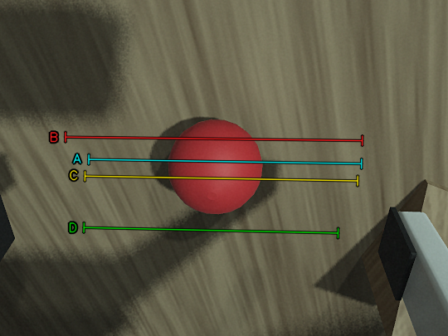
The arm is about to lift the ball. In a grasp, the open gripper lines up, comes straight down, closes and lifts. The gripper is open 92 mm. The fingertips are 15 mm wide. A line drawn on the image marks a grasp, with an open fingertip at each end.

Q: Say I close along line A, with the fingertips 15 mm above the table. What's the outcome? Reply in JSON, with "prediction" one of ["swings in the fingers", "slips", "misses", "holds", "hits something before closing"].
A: {"prediction": "holds"}
